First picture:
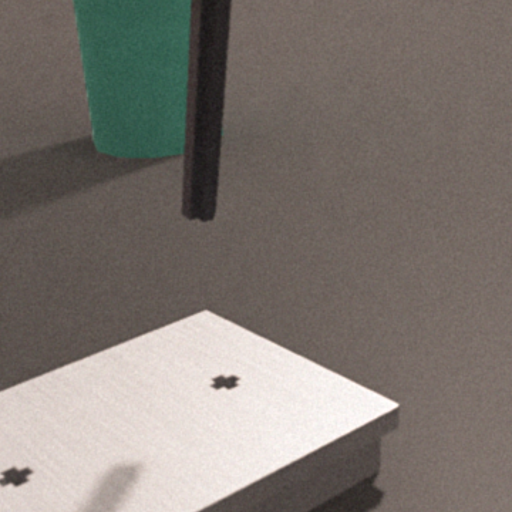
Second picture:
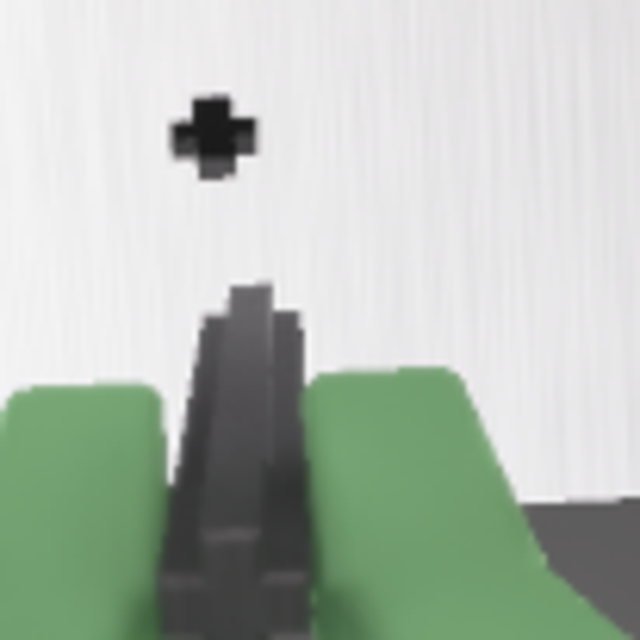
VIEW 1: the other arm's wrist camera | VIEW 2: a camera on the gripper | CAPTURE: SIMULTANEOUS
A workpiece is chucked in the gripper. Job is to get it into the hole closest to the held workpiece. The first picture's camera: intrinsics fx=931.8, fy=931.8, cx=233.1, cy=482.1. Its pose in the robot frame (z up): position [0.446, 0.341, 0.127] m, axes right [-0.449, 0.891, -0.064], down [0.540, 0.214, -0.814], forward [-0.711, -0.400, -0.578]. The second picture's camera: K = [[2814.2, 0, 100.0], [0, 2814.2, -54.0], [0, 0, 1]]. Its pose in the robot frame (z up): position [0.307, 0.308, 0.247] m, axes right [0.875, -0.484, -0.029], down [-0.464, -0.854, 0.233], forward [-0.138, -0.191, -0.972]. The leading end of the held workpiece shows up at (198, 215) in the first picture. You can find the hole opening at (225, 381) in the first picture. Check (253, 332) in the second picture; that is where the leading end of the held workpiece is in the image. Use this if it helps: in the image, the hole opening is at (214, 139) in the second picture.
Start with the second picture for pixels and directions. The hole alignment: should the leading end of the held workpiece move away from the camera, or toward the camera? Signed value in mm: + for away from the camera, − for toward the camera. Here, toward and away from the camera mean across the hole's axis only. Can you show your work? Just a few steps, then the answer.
The second picture: tip at (253, 332), hole at (214, 139)
The first picture: tip at (198, 215), hole at (225, 381)
Let g be the gap along the axis, d the offset away from the second picture's camera, and s the offset to the right in the second picture
s ≈ 2.3 mm
In the second picture it looks 13.8 mm out along the axis: 0.3 g + 0.95 d - 0.02 s = 13.8
In the first picture it looks 35.9 mm out along the axis: 0.87 g + 0.4 d - 0.28 s = 35.9
Solving: g = 41.3 mm, d = 1.5 mm
Final answer: -1.5
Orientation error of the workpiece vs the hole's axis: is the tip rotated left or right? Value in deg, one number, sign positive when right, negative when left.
+2
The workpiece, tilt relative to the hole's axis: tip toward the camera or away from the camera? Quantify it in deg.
Away, 12 degrees
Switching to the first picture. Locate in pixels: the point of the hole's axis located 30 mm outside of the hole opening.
(215, 263)
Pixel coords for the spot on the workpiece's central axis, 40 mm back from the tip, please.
(210, 17)
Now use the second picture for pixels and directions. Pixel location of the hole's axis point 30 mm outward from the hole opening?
(218, 259)
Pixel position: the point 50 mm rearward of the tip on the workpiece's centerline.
(242, 493)
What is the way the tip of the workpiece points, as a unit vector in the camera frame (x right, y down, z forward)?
[0.07, -0.04, 1.00]
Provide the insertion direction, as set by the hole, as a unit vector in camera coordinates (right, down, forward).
[0.03, -0.23, 0.97]
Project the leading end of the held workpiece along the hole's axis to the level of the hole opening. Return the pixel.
(242, 156)
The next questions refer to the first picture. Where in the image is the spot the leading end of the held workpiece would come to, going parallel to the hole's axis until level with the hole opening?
(213, 382)
